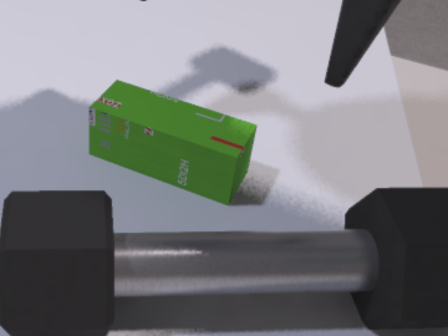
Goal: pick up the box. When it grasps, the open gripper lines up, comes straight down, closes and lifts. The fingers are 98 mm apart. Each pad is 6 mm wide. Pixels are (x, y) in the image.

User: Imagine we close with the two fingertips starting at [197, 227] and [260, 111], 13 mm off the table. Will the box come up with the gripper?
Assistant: Yes.
